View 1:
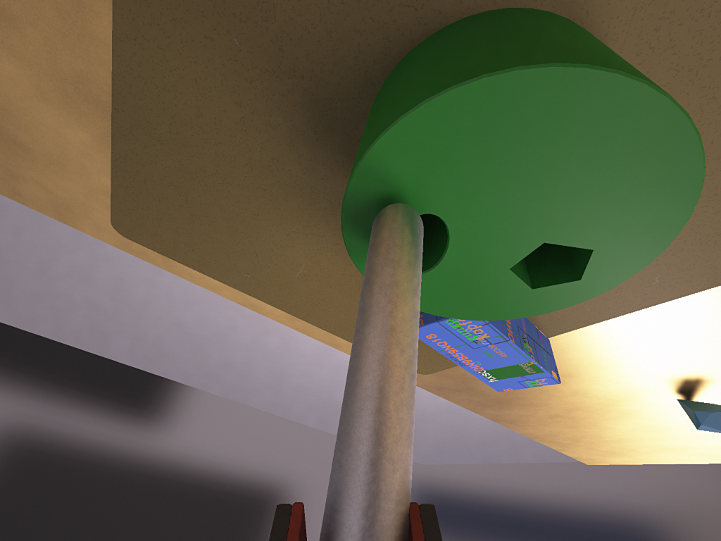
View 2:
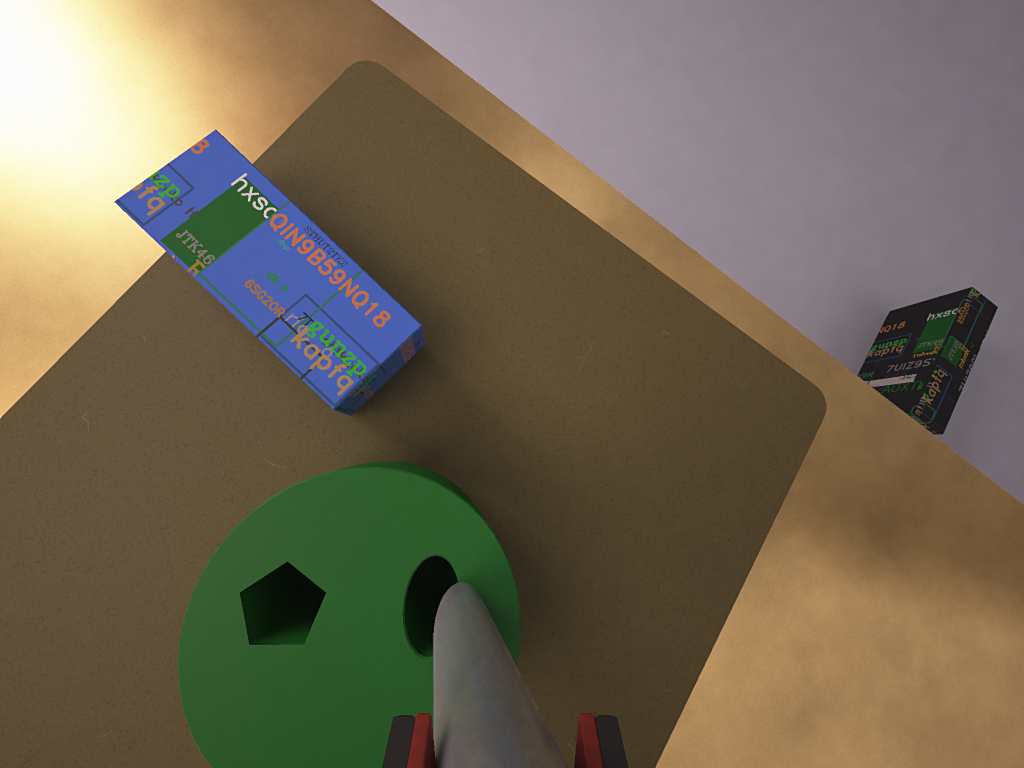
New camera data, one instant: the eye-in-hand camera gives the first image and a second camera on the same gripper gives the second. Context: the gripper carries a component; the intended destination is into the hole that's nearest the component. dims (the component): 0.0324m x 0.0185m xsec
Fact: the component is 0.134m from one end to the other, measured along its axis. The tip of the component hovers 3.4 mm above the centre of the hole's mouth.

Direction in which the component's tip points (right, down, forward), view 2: [-0.16, 0.28, 0.95]
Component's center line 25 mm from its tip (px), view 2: (466, 659)
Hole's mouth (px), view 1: (420, 247)
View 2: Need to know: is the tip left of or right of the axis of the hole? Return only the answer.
Right
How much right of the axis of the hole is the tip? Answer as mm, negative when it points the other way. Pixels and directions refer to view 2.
9
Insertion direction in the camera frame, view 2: [-0.16, 0.15, 0.97]
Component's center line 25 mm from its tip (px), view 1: (390, 296)
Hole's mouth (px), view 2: (432, 606)
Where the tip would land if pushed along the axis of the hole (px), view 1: (397, 228)
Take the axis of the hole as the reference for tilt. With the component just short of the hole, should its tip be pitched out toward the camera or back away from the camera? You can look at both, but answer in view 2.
Out toward the camera
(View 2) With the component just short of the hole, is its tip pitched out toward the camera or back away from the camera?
Back away from the camera
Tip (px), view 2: (461, 634)
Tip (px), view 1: (396, 235)
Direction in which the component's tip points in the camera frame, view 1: [0.16, -0.83, 0.54]
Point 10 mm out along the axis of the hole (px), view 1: (419, 267)
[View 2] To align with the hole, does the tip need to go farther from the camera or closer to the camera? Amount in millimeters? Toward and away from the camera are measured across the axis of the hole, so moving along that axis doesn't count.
9 mm closer
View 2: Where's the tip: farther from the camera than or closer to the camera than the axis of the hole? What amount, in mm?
9 mm farther
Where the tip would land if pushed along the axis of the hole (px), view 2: (460, 630)
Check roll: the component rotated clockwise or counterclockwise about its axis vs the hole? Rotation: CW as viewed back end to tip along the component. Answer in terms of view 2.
Counterclockwise
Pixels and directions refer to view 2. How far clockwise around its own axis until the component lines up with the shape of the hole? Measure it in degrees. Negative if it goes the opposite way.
3
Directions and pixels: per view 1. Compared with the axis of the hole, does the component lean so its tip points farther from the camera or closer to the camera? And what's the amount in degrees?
8° closer
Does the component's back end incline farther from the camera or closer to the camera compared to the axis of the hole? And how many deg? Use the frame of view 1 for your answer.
8° farther
